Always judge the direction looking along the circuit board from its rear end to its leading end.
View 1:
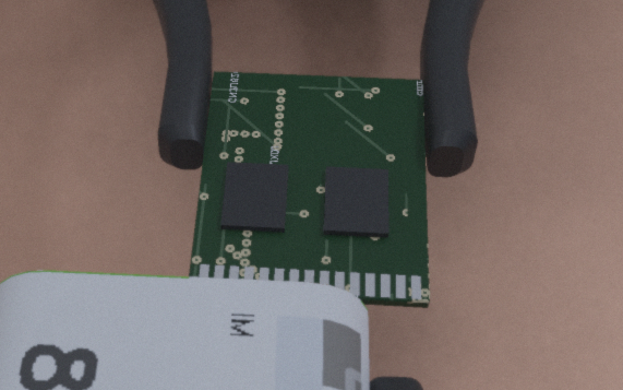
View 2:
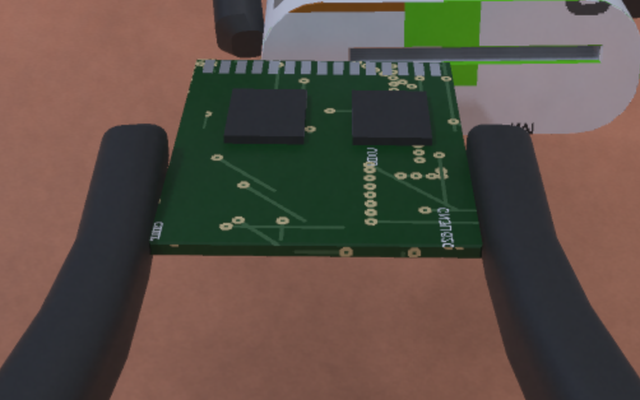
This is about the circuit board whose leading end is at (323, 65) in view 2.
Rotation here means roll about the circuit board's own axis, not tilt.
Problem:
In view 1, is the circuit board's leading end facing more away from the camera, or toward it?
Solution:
toward
